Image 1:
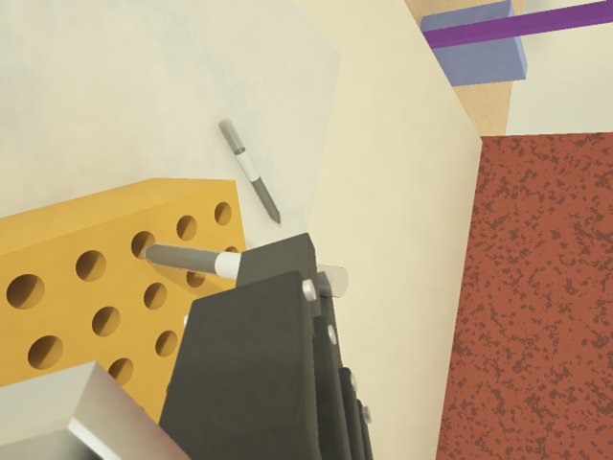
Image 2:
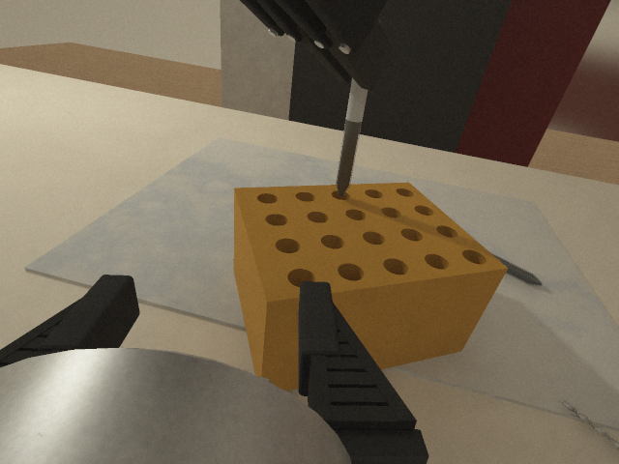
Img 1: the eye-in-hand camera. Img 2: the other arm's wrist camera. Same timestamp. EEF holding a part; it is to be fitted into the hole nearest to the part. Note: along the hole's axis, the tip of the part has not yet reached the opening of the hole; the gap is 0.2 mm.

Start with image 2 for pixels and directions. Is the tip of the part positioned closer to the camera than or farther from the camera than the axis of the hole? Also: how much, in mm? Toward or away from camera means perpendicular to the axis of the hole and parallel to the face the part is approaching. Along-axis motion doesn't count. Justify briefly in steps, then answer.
Image 2: tip at [340, 197], hole at [340, 195]
Image 1: tip at [143, 251], hole at [143, 245]
Let g be the gap along the axis, d the offset away from image 2's camera, and s the offset to the right in image 2
s ≈ 0.1 mm
In image 2 it looks -1.1 mm out along the axis: 0.89 g + 0.45 d = -1.1
In image 1 it looks 2.8 mm across the axis (down is positive): -1.0 d - 0.01 s = 2.8
Solving: g = 0.2 mm, d = -2.8 mm
Answer: Closer, 2.8 mm

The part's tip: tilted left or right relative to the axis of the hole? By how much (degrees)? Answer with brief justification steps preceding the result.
Tip at [340, 197]
50 mm back along its center line: [354, 116]
If it were straight, that would be at [356, 116]
The difference has a component of 1.6 px left
At about 1.83 px/mm, that's 1.6 / 1.83 = 0.9 mm
Its back end leans asin(0.9 / 50) = 1° that way, so its tip points right
Answer: Right, 1°

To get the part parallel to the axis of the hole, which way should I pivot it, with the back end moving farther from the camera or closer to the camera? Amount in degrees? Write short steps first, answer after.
If it were straight, the part would be seen about 63° from end-on
It's seen about 64° from end-on
Its back end leans 64 - 63 = 1° farther from the camera, so its tip points closer to the camera
Answer: Closer, 1°

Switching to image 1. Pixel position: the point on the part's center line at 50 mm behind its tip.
[228, 265]

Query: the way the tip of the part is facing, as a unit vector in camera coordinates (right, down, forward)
[-0.81, -0.07, 0.58]

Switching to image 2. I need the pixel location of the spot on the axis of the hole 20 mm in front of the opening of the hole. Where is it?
[346, 165]

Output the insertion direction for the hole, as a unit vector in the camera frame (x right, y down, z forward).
[-0.12, 0.83, 0.55]

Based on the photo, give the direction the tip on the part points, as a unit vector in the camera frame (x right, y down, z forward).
[-0.11, 0.84, 0.53]

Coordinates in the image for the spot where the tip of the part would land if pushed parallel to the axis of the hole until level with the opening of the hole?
[340, 197]

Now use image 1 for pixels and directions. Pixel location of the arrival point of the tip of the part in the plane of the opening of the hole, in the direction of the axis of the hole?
[142, 251]

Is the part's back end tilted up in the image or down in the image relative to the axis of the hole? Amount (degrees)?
Up, 1°

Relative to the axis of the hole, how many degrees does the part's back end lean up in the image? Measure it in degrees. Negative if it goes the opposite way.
1
